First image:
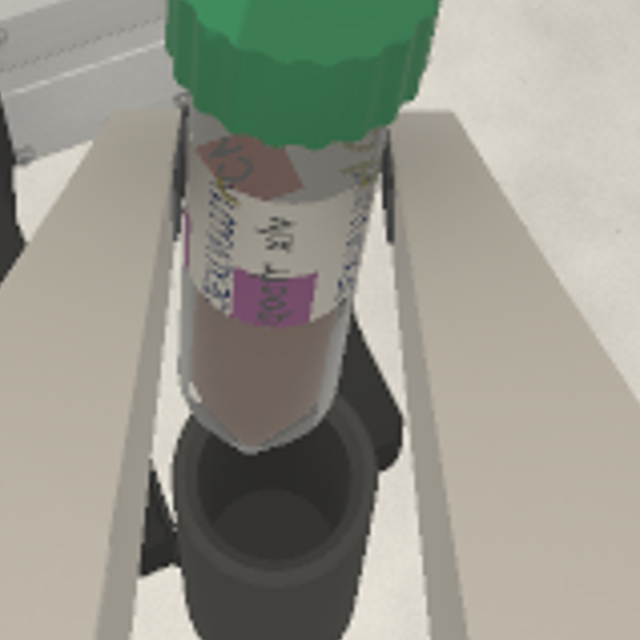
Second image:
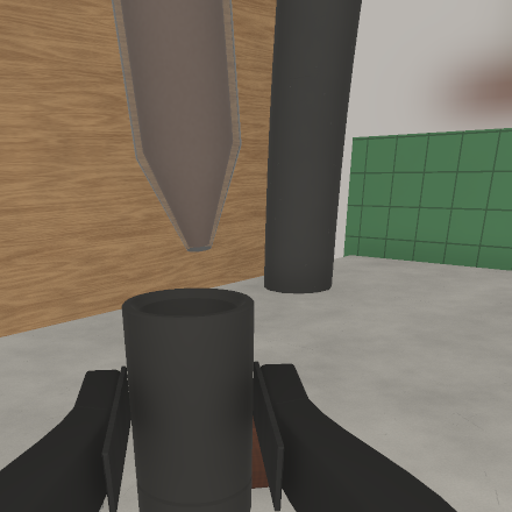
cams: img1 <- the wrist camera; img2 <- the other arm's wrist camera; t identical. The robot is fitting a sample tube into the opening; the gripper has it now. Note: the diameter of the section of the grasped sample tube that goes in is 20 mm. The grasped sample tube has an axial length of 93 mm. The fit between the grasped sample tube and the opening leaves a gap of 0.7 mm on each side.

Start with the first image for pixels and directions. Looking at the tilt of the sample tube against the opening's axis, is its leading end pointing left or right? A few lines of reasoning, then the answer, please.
Leading end at [250, 434]
50 mm back along its center line: [275, 221]
If it were straight, that would be at [250, 264]
The difference has a component of 24.3 px right
At about 9.26 px/mm, that's 24.3 / 9.26 = 2.6 mm
Its top leans asin(2.6 / 50) = 3° that way, so its leading end points left
Answer: left
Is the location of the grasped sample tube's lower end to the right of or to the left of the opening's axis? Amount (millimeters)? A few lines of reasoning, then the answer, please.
Leading end at [250, 434], opening at [274, 471]
Gap along the axis ≈ 11.1 mm
Pushed straight in, it lands at [250, 463]
Its miss has a component of 24.4 px left
Scale that way ≈ 7.26 px/mm
Offset = 24.4 / 7.26 = 3.4 mm
Answer: 3.4 mm left
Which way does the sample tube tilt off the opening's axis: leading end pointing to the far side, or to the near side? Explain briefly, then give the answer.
If it were straight, the sample tube would be seen about 19° from end-on
It's seen about 25° from end-on
Its top leans 25 - 19 = 6° to the far side, so its leading end points to the near side
Answer: near side
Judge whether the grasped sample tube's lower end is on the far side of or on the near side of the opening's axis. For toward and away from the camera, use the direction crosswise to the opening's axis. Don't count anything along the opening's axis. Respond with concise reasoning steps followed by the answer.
The first image: leading end at [250, 434], opening at [274, 471]
The second image: leading end at [199, 248], opening at [187, 301]
Let g be the gap along the axis, d the offset away from the first image's camera, and s the offset to the right in the first image
s ≈ -3.4 mm
In the first image it looks 4.4 mm out along the axis: 0.31 g + 0.95 d + 0.02 s = 4.4
In the second image it looks 10.3 mm out along the axis: 0.98 g - 0.2 d + 0.09 s = 10.3
Solving: g = 11.0 mm, d = 1.1 mm
Answer: far side
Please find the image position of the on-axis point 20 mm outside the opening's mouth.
[276, 417]
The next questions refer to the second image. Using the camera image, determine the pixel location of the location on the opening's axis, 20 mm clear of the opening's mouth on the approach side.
[184, 201]
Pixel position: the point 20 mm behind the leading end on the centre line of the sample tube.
[187, 139]
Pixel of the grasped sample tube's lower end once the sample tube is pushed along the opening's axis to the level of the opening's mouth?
[200, 303]
